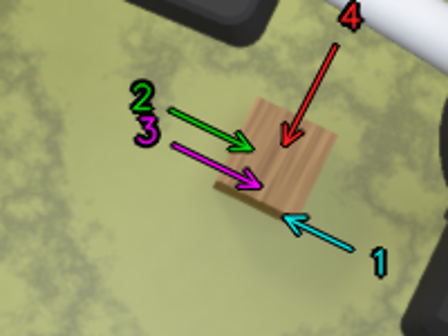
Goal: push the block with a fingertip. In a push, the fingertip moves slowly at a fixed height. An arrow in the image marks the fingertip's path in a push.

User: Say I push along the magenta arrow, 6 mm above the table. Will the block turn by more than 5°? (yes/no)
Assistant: yes
